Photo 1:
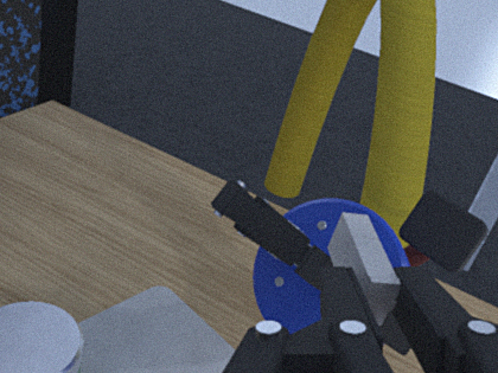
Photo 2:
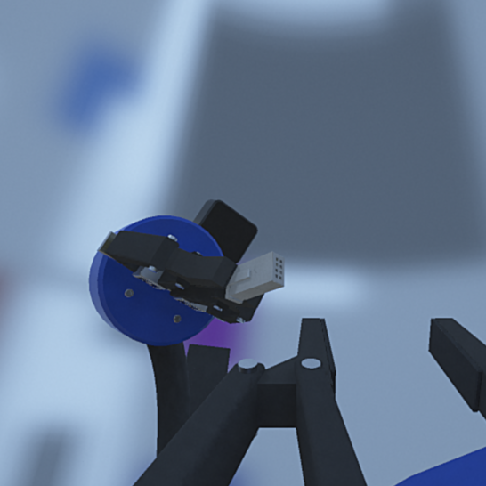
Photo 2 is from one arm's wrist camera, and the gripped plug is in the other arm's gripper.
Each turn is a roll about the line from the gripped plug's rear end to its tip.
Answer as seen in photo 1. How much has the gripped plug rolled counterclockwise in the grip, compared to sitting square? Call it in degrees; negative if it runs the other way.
-14

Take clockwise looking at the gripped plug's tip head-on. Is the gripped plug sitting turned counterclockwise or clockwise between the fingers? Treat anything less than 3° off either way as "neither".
counterclockwise

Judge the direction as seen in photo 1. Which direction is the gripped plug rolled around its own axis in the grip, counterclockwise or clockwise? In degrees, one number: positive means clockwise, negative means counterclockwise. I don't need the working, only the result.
14

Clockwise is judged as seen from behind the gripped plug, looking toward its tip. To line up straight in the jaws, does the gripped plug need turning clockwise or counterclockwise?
counterclockwise
